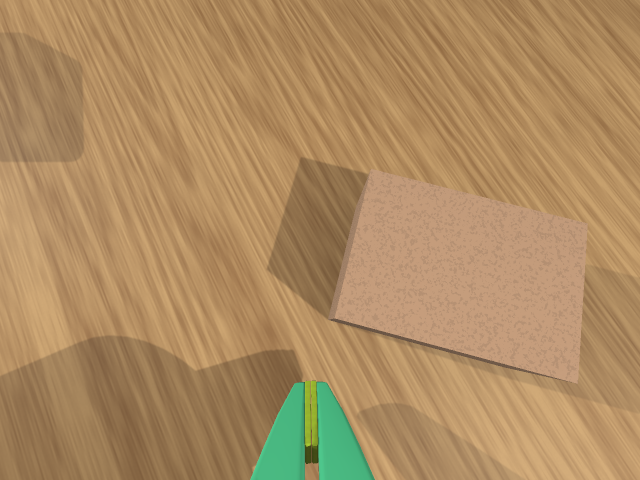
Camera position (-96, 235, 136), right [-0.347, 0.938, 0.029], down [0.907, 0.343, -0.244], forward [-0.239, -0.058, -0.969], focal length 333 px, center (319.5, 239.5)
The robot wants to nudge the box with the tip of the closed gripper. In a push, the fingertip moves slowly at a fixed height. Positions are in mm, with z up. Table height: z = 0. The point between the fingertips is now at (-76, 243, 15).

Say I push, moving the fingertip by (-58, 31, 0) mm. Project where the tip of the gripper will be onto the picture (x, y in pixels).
(444, 262)

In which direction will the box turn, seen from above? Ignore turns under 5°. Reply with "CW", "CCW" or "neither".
CW
